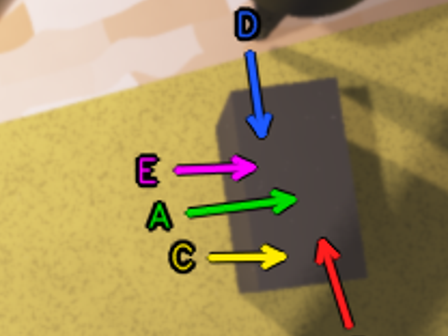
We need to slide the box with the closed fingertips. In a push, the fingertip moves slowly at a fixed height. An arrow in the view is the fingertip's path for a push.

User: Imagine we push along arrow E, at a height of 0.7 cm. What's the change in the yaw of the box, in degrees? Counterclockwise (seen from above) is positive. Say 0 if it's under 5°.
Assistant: -25
